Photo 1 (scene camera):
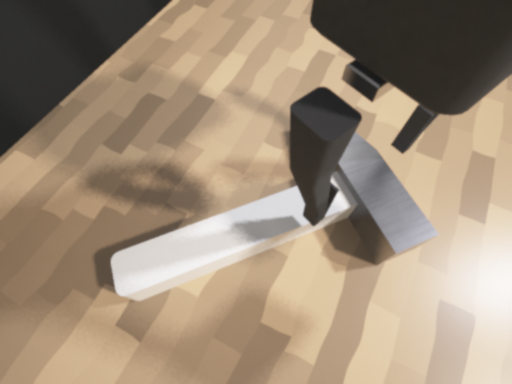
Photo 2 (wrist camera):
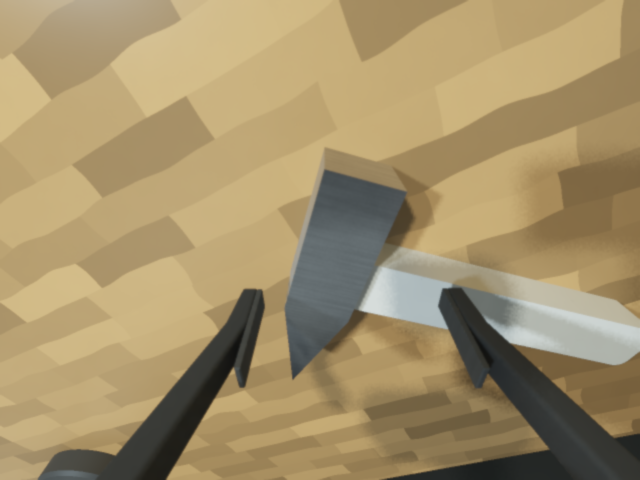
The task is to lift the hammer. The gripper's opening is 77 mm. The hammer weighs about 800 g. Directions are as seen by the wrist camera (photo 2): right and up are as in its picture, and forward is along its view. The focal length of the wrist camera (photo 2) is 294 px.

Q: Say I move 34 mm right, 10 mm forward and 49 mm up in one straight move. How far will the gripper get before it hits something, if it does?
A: About 25 mm

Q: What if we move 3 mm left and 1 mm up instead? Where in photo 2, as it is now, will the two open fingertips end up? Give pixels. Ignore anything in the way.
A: [257, 294] and [432, 293]
